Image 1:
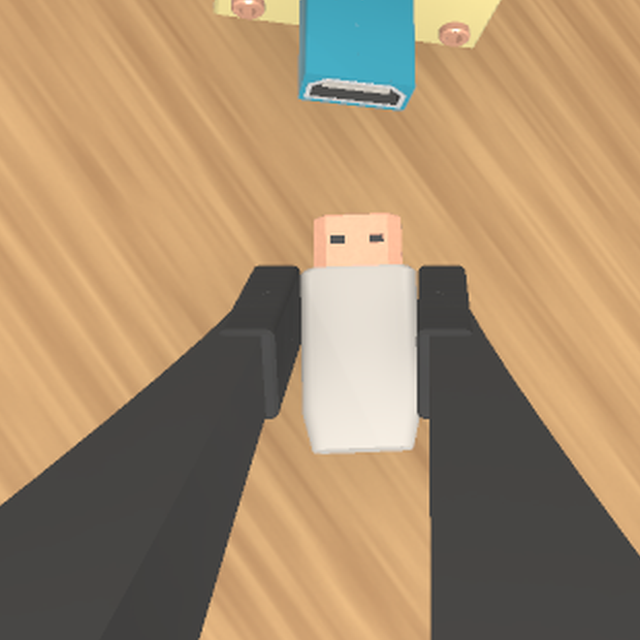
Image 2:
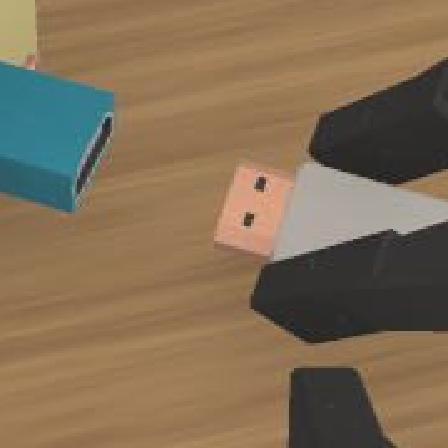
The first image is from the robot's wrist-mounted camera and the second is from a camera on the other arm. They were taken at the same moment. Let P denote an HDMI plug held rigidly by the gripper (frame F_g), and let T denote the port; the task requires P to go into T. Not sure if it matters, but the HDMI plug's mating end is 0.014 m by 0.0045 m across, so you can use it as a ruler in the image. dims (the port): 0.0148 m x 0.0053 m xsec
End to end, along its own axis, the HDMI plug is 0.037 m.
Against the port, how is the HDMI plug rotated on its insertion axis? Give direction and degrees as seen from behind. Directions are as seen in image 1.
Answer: Anticlockwise 15°

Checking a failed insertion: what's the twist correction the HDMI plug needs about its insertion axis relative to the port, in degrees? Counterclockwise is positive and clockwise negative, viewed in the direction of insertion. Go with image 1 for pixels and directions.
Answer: -15°

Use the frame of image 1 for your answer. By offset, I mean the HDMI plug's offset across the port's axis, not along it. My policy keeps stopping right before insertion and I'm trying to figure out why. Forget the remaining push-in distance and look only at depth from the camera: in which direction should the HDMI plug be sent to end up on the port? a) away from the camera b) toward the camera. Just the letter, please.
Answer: b

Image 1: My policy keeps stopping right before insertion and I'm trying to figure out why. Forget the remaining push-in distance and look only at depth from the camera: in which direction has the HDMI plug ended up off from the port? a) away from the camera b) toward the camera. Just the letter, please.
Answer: a

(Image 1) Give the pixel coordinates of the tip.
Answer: [357, 217]

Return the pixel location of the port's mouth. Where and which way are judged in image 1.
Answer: [356, 92]

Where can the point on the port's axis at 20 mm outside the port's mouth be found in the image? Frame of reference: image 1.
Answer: [356, 205]

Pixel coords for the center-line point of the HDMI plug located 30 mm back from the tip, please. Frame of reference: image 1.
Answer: [361, 402]

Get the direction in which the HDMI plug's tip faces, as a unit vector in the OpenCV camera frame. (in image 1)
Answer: [-0.04, -0.97, 0.23]

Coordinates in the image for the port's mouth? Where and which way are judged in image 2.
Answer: [93, 153]

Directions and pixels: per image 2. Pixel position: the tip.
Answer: [226, 200]

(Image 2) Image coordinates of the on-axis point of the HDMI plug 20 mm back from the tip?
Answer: [356, 237]

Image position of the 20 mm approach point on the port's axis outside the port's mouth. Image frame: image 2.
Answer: [220, 189]

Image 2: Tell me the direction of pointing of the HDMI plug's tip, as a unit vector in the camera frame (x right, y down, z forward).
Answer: [-0.95, -0.29, 0.10]

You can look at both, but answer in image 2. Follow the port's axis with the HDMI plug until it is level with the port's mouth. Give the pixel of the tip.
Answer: [95, 163]

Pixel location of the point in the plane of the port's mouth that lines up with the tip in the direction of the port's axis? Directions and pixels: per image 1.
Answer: [357, 101]

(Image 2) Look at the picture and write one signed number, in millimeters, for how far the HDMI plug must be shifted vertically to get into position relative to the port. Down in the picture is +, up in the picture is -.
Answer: -1.3 mm

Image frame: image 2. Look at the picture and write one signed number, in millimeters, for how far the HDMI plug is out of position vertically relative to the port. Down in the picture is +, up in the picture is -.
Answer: +1.3 mm
